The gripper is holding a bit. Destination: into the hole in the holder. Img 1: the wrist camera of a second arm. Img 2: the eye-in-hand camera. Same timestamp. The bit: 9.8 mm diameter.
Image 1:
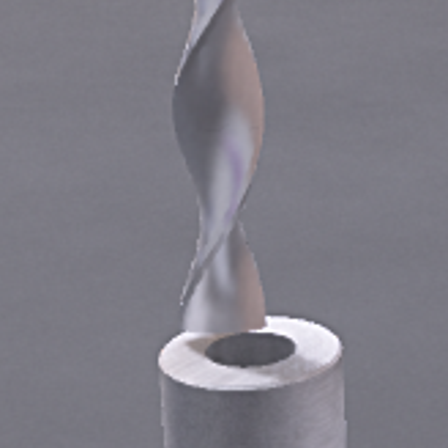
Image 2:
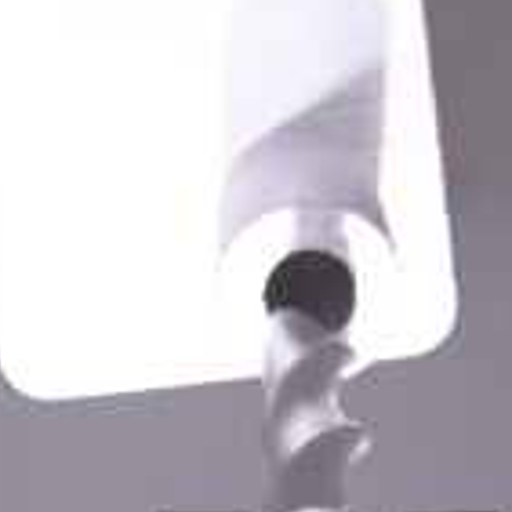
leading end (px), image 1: [222, 326]
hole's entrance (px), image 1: [251, 349]
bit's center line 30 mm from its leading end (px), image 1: [217, 66]
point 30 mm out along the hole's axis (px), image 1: [237, 86]
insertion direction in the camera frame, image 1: [-0.01, 0.95, 0.30]
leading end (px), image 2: [308, 342]
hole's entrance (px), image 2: [310, 295]
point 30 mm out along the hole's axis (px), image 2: [321, 392]
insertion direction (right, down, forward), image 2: [0.11, -0.15, 0.98]
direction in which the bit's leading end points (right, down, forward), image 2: [0.13, -0.12, 0.98]
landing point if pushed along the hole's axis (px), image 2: [308, 337]
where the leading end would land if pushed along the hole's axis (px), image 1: [223, 338]
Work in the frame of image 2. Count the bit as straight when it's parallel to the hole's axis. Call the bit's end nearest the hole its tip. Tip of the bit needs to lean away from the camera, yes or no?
No
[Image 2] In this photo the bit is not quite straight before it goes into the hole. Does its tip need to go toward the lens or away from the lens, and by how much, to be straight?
Toward the lens, 1.7°
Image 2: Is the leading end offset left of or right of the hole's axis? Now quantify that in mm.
left, 1 mm
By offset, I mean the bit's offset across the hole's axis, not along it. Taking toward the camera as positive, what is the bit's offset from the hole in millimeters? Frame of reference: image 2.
-5 mm
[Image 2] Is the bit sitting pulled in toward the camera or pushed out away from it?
Pushed out away from the camera, 5 mm.
